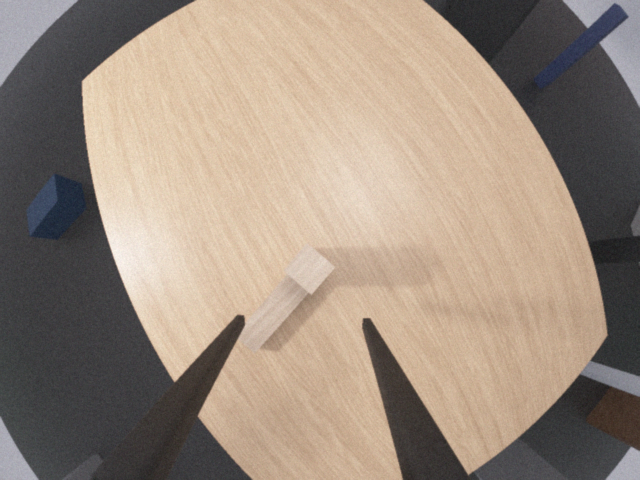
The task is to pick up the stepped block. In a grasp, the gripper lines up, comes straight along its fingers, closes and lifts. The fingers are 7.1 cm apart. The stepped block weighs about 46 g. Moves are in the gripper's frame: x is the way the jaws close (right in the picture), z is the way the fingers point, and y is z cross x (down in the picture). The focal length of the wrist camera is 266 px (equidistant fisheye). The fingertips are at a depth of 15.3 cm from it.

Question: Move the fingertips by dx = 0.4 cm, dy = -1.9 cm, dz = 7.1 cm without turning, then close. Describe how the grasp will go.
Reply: It's held firmly, and lifts cleanly.
